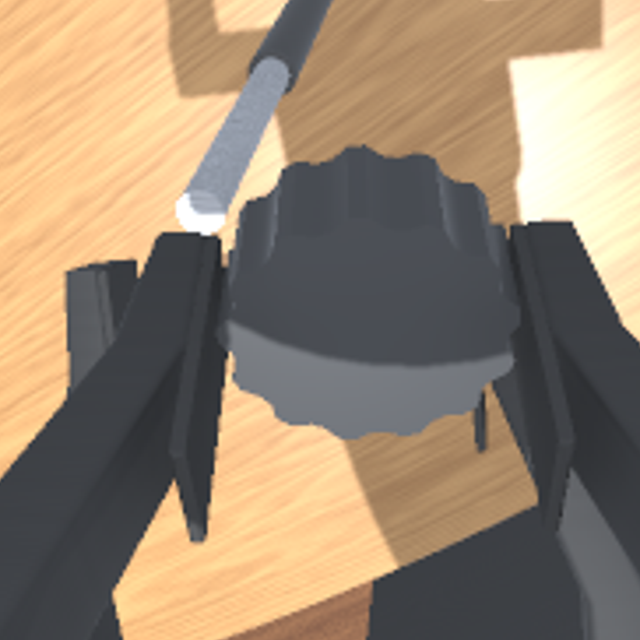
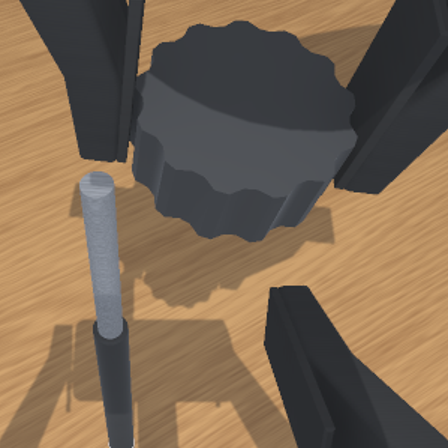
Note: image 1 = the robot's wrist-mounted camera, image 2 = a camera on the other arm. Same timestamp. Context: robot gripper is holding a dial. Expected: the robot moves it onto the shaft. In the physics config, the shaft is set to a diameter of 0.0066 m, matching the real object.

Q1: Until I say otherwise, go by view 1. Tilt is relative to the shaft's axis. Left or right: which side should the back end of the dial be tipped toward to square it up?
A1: Left
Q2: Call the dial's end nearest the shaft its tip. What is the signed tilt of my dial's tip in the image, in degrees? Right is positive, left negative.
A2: -8°
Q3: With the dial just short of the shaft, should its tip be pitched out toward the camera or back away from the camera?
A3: Back away from the camera
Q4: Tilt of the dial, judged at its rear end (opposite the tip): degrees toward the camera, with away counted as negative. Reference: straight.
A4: -7°
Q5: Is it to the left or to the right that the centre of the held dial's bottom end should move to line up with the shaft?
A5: left
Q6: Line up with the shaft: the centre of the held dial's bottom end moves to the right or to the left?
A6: left
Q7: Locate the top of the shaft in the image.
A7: (200, 212)
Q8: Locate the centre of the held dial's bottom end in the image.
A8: (367, 262)
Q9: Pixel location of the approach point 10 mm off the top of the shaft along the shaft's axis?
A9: (181, 248)
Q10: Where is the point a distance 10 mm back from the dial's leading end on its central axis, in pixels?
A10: (369, 317)
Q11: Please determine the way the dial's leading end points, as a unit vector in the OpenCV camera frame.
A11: [-0.01, -0.47, 0.88]
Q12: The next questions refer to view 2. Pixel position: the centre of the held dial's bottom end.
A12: (227, 153)
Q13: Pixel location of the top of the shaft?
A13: (96, 184)
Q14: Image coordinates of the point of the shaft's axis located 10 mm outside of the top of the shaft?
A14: (93, 146)
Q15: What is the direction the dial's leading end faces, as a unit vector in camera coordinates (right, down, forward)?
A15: [-0.05, 0.50, 0.86]
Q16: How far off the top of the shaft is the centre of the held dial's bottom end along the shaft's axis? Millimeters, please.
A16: 11.0 mm
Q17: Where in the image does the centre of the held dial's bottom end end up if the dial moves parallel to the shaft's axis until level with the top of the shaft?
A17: (221, 194)
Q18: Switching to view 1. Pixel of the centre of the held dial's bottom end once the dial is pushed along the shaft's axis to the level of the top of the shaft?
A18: (374, 221)
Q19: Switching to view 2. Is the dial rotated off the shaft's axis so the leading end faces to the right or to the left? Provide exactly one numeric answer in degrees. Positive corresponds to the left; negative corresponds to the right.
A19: +5
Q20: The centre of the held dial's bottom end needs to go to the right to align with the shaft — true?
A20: no
